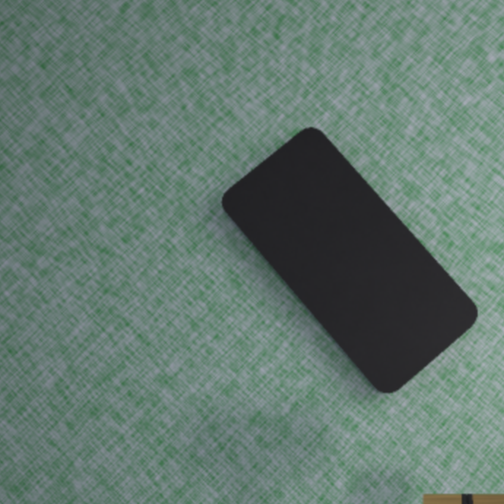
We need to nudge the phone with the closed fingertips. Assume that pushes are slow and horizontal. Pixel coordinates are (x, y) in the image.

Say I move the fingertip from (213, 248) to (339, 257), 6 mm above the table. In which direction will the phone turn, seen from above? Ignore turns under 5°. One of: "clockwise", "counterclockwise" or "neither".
clockwise
